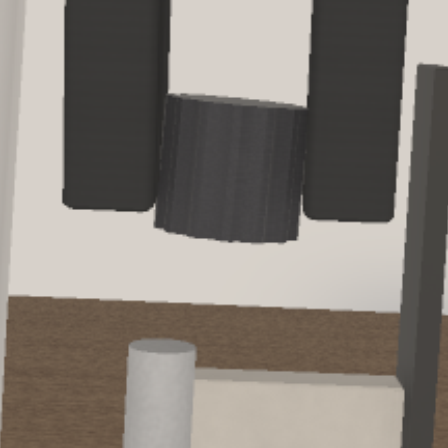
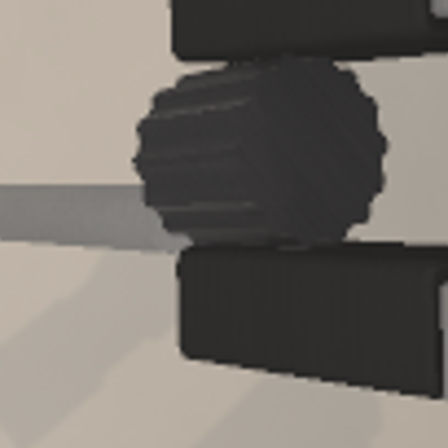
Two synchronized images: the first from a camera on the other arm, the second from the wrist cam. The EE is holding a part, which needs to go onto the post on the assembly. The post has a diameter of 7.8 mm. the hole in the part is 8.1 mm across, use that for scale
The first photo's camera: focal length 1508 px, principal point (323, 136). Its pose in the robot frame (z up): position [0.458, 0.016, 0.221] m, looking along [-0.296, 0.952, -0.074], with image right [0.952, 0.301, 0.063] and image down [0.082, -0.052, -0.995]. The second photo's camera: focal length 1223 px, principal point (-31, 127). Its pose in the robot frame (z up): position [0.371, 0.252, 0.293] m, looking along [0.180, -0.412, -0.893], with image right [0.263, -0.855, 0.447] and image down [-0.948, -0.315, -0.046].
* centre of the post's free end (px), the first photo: (162, 346)
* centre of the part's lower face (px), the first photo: (225, 231)
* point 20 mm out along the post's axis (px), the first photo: (172, 173)
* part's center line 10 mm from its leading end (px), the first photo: (234, 147)
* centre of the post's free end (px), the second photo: (174, 218)
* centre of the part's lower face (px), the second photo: (205, 159)
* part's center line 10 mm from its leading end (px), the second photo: (272, 152)
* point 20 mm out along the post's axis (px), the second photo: (299, 223)
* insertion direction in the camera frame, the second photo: [-0.45, 0.05, 0.89]
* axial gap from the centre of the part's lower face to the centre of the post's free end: 13 mm
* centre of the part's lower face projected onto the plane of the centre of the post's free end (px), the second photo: (131, 162)
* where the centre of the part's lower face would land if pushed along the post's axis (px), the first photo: (219, 339)

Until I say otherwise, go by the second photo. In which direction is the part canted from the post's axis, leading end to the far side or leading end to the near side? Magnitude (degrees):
0°

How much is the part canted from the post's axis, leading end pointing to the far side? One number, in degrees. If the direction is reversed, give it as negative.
0

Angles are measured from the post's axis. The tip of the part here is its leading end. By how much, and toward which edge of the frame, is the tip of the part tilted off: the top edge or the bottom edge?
2° toward the bottom edge

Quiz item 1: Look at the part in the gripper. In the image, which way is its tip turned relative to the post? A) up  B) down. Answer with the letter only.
B

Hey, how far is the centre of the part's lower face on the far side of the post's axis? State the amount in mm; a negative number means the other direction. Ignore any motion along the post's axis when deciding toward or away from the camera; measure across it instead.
-6

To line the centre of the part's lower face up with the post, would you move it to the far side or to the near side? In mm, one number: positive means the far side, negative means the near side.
6
